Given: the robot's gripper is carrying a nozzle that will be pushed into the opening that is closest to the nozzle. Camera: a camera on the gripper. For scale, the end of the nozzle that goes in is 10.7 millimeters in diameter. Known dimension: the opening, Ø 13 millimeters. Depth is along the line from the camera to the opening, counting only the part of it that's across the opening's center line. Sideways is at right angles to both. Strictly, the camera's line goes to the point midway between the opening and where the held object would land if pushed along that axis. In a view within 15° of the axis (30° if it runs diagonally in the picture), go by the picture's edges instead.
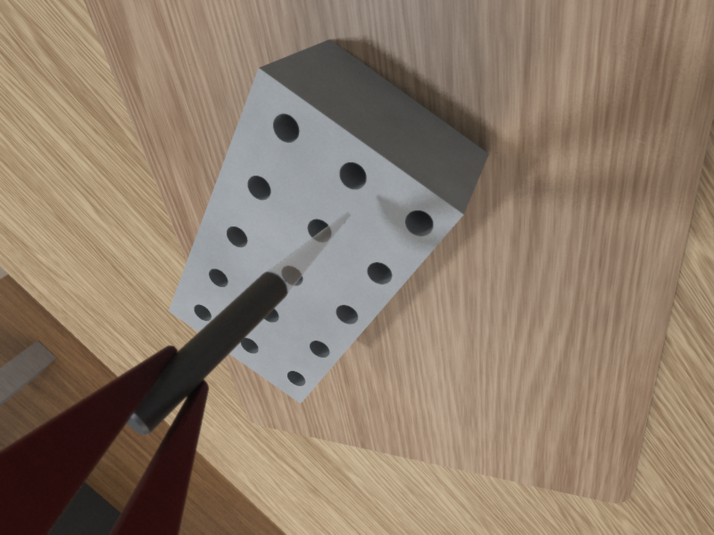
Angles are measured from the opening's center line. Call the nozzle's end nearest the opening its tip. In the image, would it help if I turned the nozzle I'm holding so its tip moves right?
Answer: No
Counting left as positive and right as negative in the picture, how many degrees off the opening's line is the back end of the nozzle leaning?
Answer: 4°
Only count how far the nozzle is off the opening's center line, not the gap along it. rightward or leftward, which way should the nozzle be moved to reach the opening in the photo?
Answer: leftward
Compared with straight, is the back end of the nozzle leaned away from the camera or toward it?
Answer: Away from the camera
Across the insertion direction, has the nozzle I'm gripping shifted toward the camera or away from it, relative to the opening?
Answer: It has shifted away from the camera.
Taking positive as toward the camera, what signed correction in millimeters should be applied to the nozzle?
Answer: +3 mm
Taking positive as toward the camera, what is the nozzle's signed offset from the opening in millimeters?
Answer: -3 mm
